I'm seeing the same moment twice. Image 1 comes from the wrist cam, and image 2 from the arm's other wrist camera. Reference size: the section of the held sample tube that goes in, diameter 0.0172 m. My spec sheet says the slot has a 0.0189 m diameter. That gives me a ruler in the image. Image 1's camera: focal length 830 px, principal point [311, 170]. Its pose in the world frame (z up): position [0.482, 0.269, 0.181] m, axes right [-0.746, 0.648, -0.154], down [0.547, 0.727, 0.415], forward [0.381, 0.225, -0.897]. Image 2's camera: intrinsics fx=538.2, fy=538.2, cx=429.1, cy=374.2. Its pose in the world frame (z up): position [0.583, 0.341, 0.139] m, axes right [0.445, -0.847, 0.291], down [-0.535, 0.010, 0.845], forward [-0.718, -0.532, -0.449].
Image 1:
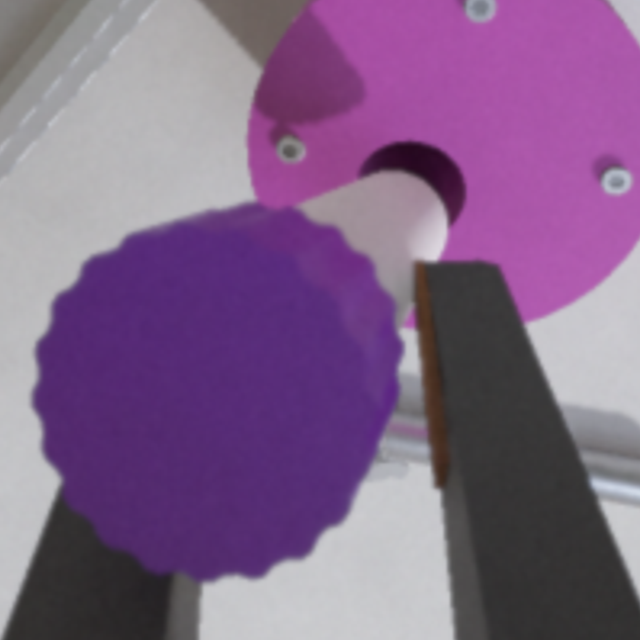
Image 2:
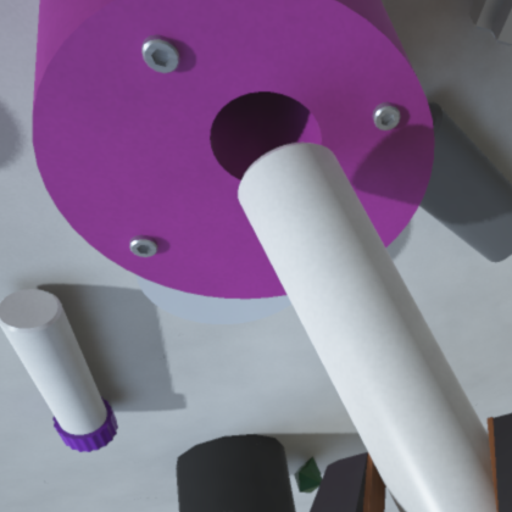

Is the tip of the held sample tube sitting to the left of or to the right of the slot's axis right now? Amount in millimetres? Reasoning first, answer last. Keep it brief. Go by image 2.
Tip at [286, 176], slot at [267, 142]
Gap along the axis ≈ 10.8 mm
Pushed straight in, it lands at [275, 133]
Its miss has a component of 9.8 px to the right
Scale that way ≈ 5.86 px/mm
Offset = 9.8 / 5.86 = 1.7 mm
So: right, 1.7 mm
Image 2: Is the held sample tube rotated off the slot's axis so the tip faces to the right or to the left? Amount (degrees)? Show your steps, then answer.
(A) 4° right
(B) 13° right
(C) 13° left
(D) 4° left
Tip at [286, 176]
50 mm back along its center line: [430, 447]
If it were straight, that would be at [356, 453]
The difference has a component of 81.7 px to the right
At about 7.29 px/mm, that's 81.7 / 7.29 = 11.2 mm
Its tail end leans asin(11.2 / 50) = 13° that way, so its tip points to the left
So: C
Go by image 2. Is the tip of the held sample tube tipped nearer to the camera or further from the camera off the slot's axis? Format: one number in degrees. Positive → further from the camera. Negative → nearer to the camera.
-17
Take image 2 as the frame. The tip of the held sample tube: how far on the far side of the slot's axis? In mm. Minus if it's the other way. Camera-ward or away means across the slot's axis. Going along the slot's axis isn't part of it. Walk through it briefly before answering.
Image 2: tip at [286, 176], slot at [267, 142]
Image 1: tip at [392, 225], slot at [409, 192]
Let g be the gap along the axis, d the offset away from image 2's camera, and s the offset to the right in image 2
s ≈ 1.7 mm
In image 2 it looks 5.3 mm out along the axis: 0.6 g + 0.8 d - 0.01 s = 5.3
In image 1 it looks 5.5 mm out along the axis: 0.44 g - 0.84 d - 0.32 s = 5.5
Solving: g = 10.9 mm, d = -1.5 mm
So: -1.5
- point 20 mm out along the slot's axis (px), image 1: [403, 251]
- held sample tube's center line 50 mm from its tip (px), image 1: [324, 287]
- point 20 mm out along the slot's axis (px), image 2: [287, 225]
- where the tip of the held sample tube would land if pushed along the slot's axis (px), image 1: [396, 195]
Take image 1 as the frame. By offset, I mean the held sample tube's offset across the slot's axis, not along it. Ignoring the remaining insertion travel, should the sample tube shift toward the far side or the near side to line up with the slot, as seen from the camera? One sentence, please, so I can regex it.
It should shift toward the near side.
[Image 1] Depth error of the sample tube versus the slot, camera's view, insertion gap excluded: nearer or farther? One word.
farther
